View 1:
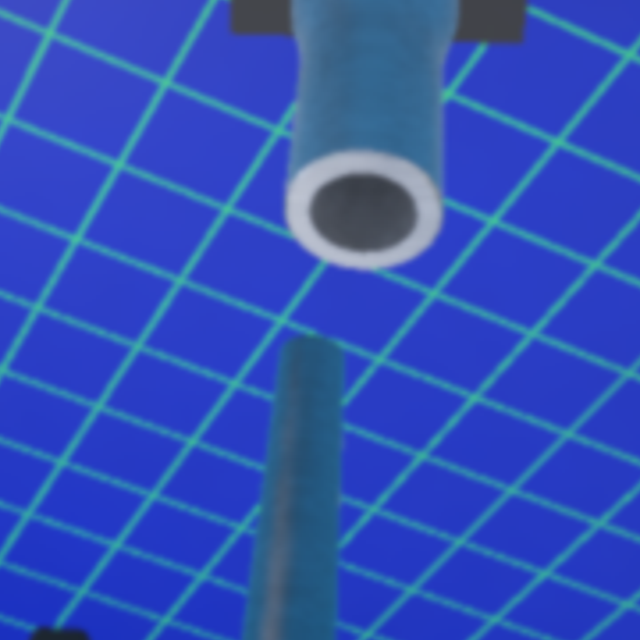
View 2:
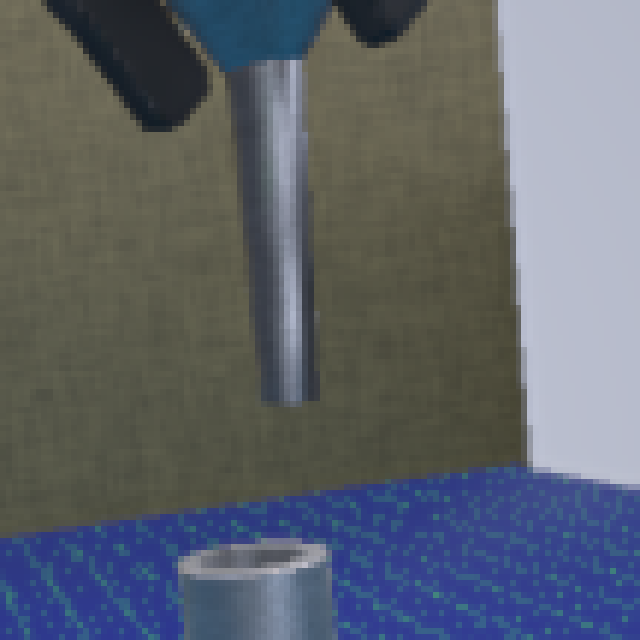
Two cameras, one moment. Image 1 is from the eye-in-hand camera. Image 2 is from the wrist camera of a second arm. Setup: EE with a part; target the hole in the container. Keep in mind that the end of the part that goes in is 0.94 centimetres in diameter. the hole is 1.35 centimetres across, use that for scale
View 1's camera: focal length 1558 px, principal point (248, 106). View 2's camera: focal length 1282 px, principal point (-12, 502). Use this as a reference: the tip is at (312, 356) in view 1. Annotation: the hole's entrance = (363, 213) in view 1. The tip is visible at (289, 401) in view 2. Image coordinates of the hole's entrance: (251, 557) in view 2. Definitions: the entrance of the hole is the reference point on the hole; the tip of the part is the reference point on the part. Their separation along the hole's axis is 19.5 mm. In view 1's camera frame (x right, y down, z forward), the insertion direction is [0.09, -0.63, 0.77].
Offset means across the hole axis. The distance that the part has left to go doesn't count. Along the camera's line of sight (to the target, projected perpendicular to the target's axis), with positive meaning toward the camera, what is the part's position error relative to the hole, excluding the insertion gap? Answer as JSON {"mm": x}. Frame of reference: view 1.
{"mm": -4.6}
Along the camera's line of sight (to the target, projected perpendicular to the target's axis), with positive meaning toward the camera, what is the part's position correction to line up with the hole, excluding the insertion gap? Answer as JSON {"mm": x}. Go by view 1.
{"mm": 4.6}
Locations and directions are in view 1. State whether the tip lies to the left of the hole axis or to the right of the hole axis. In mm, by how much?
4.9 mm left
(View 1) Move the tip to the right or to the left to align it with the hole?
Right
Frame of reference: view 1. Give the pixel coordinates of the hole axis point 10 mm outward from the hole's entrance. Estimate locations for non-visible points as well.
(360, 271)
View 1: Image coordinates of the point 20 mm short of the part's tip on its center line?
(300, 503)
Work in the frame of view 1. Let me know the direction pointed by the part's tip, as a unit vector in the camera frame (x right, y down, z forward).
[0.09, -0.65, 0.75]
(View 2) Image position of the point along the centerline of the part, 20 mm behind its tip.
(277, 240)
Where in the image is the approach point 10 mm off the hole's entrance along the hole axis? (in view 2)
(243, 480)
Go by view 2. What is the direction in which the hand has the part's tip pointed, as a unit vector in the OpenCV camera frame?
[0.11, 0.99, 0.12]
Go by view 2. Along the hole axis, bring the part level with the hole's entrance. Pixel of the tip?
(304, 553)
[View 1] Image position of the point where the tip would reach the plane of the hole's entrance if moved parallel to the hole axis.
(321, 238)
